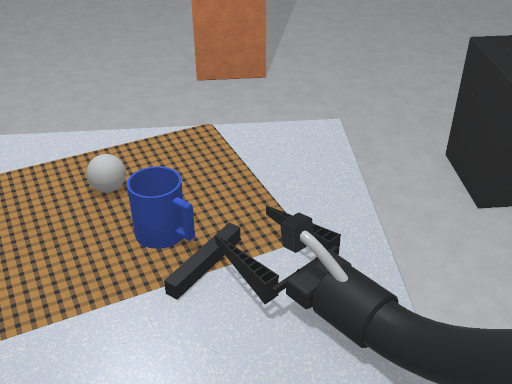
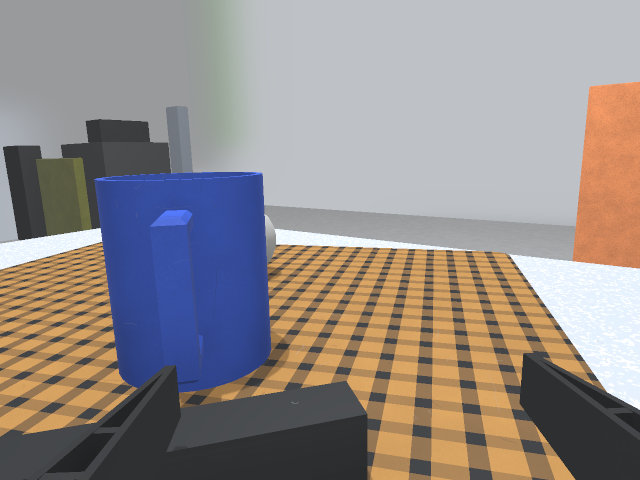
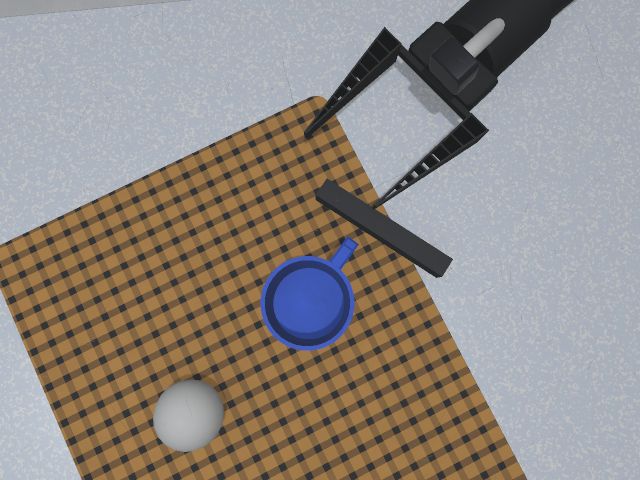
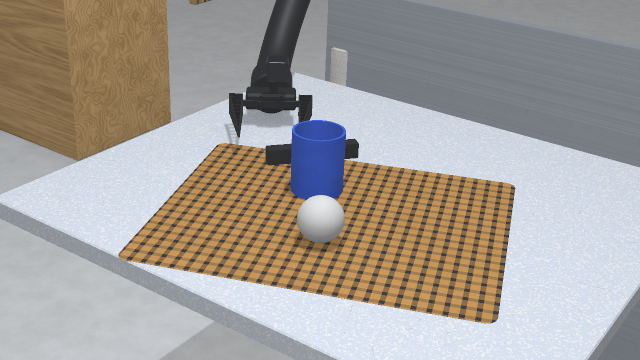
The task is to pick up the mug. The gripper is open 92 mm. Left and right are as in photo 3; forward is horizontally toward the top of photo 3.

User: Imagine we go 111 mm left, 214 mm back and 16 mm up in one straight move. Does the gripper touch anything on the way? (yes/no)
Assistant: yes
